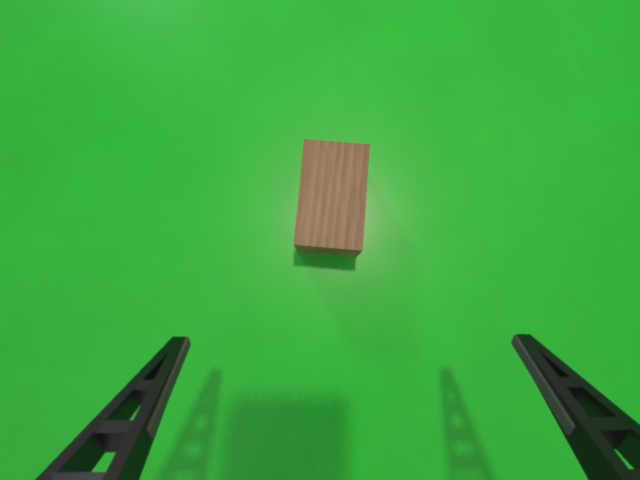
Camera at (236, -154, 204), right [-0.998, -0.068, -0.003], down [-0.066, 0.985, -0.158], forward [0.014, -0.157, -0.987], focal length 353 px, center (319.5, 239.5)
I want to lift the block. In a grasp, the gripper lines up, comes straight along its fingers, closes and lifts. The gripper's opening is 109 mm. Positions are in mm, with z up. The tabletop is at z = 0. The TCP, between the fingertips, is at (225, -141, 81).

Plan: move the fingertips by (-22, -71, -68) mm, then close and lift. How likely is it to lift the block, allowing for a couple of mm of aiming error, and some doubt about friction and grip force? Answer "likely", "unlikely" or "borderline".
likely

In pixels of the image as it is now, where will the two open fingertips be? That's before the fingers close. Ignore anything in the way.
(290, 197) and (485, 196)

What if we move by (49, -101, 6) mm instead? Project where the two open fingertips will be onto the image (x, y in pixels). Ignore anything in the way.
(87, 51) and (381, 48)
